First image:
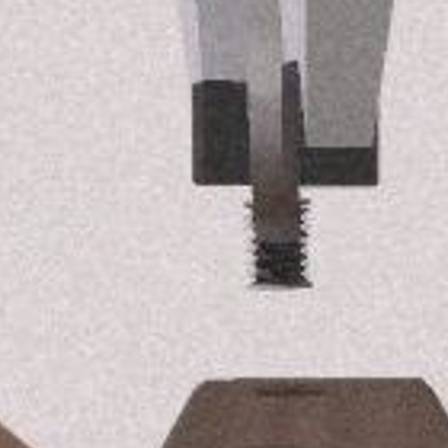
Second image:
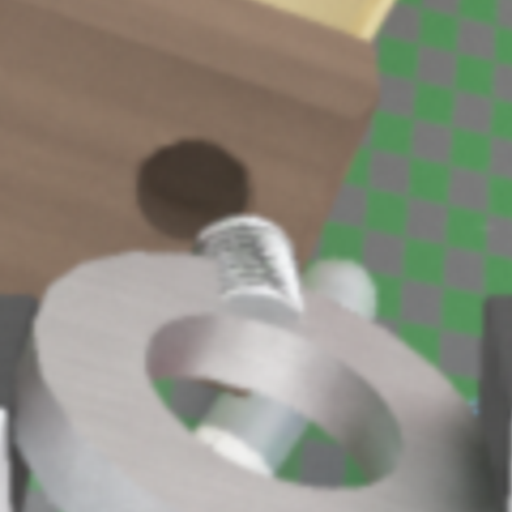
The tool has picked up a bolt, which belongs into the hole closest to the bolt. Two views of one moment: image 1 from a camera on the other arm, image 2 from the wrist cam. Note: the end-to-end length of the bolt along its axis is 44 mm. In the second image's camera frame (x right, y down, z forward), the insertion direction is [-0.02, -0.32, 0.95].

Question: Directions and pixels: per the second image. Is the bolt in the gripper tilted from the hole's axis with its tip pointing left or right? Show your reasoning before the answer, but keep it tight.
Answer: Tip at (241, 264)
30 mm back along its center line: (264, 469)
If it were straight, that would be at (235, 468)
The difference has a component of 29.0 px right
At about 13.7 px/mm, that's 29.0 / 13.7 = 2.1 mm
Its back end leans asin(2.1 / 30) = 4° that way, so its tip points left
=> left

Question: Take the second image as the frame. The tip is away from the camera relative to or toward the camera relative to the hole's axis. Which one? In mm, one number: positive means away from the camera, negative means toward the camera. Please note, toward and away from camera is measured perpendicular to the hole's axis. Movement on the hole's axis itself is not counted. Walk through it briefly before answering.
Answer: The second image: tip at (241, 264), hole at (191, 194)
The first image: tip at (280, 288), hole at (293, 390)
Let g be the gap along the axis, d the offset away from the second image's camera, and s the offset to the right in the second image
s ≈ 4.9 mm
In the second image it looks 5.7 mm out along the axis: 0.46 g + 0.89 d - 0.03 s = 5.7
In the first image it looks 14.1 mm out along the axis: 0.99 g + 0.05 d + 0.15 s = 14.1
Solving: g = 13.5 mm, d = -0.4 mm
=> -0.4

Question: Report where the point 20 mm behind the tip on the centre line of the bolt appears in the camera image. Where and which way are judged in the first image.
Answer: (276, 146)

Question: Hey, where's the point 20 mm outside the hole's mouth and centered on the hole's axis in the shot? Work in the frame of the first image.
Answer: (293, 244)

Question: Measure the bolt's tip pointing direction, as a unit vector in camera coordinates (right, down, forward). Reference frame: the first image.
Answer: [0.03, 1.00, -0.05]

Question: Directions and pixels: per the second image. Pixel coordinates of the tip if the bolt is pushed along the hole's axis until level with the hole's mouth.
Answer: (243, 193)

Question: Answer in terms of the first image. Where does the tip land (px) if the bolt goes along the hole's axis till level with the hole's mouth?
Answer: (280, 385)

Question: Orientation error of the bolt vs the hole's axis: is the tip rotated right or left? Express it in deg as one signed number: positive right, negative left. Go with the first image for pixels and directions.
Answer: 1

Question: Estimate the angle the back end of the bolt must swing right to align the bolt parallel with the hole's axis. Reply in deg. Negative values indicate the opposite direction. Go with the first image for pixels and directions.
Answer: 1
